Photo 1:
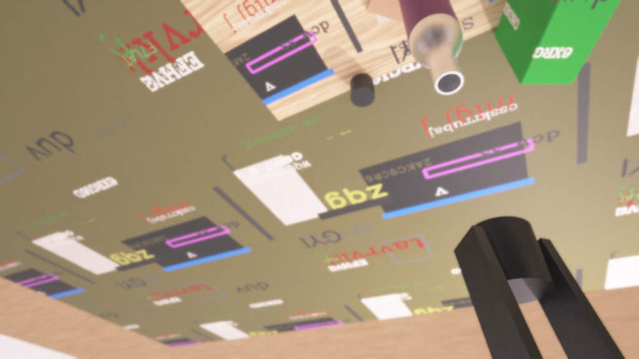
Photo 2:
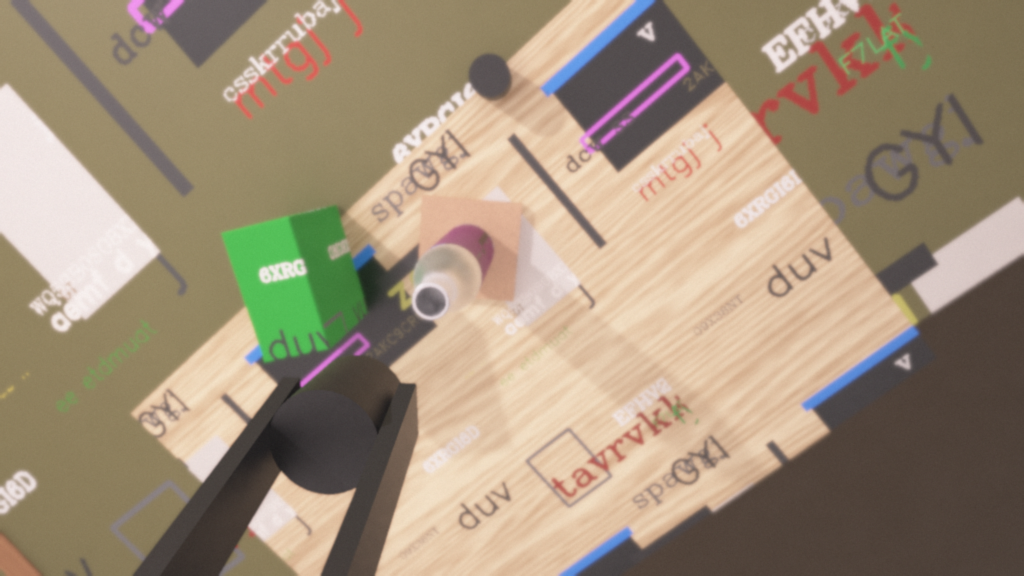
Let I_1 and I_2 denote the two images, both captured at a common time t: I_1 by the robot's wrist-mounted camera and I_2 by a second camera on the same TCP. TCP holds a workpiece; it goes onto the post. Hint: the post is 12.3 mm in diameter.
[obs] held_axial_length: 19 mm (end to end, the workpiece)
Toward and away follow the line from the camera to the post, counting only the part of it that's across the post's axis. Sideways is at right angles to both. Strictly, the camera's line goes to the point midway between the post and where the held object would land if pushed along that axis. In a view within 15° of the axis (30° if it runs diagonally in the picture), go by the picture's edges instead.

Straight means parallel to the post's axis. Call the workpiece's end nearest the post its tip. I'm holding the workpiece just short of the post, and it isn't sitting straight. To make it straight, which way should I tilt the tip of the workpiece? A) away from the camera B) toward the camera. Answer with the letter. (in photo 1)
A
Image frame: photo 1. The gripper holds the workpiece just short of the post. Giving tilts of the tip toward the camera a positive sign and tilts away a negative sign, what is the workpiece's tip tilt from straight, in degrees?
+2°
